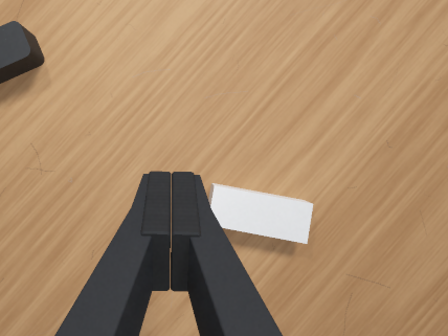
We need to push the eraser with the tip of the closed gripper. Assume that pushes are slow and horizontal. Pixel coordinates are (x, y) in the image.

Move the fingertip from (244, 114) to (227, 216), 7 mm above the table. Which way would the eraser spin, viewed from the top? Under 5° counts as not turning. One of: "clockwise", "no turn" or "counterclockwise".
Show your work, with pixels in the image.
In the image, it goes mostly down.
The center of mass is at (257, 212).
The push's line passes left of the center of mass.
Pushing down, left of the center of mass, turns it counterclockwise.
Answer: counterclockwise
